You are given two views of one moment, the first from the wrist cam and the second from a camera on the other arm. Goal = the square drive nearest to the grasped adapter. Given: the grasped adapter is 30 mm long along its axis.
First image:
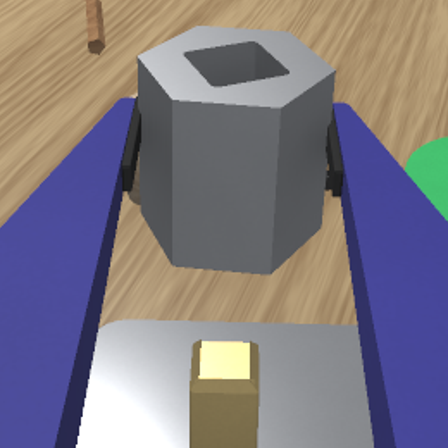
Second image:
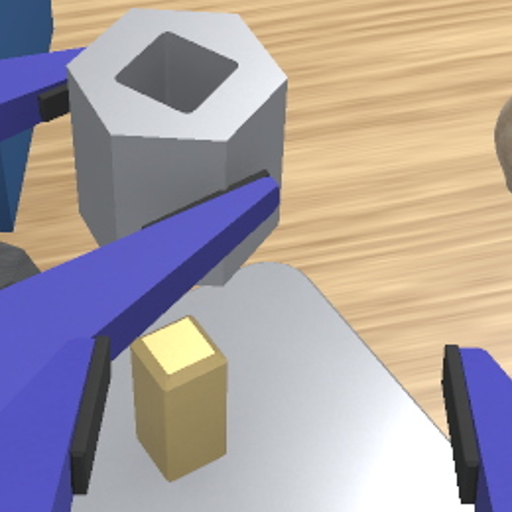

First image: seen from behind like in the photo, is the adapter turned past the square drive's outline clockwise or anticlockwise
anticlockwise
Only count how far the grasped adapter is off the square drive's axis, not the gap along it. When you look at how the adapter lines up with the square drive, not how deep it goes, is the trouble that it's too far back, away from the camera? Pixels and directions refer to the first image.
Yes
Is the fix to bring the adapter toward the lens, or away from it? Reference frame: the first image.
Toward the lens, 0.6 mm.
